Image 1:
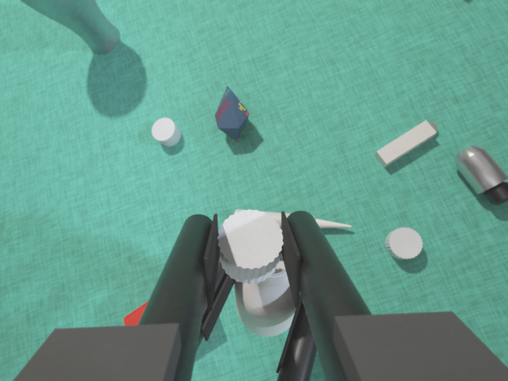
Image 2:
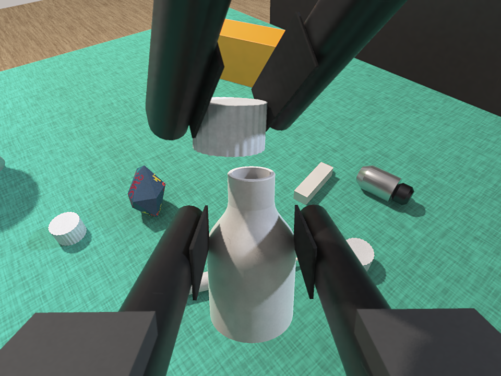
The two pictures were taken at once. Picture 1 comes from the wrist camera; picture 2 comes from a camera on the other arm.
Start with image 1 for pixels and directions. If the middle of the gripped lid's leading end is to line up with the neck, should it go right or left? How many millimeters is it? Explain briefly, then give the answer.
Leading end at [249, 254], neck at [272, 257]
Gap along the axis ≈ 11.5 mm
Pushed straight on, it lands at [249, 266]
Its miss has a component of 22.0 px left
Scale that way ≈ 2.28 px/mm
Offset = 22.0 / 2.28 = 9.6 mm
Final answer: 9.6 mm right
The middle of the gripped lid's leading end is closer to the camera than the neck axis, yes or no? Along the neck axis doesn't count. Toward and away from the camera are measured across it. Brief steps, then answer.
Image 1: leading end at [249, 254], neck at [272, 257]
Image 2: leading end at [229, 147], neck at [251, 172]
Let g be the gap along the axis, d the offset away from image 1's camera, and s the offset to the right in image 1
s ≈ -9.7 mm
In image 1 it looks 0.0 mm out along the axis: 0.43 g + 0.9 d + 0.07 s = 0.0
In image 2 it looks 8.7 mm out along the axis: 0.95 g + 0.29 d + 0.1 s = 8.7
Solving: g = 11.6 mm, d = -4.8 mm
Final answer: yes
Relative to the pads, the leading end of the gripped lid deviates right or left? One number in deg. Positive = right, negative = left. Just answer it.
-2
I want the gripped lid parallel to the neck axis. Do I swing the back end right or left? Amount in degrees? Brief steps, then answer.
Leading end at [249, 254]
10 mm back along its center line: [250, 243]
If it were straight, that would be at [249, 243]
The difference has a component of 0.8 px right
At about 2.62 px/mm, that's 0.8 / 2.62 = 0.3 mm
Its back end leans asin(0.3 / 10) = 2° that way, so its leading end points left
Final answer: 2° left
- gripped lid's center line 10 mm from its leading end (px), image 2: [229, 117]
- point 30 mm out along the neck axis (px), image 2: [251, 89]
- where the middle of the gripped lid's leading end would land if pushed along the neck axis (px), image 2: [229, 179]
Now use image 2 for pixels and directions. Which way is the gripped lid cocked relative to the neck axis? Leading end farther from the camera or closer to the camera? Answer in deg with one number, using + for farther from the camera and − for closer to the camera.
1
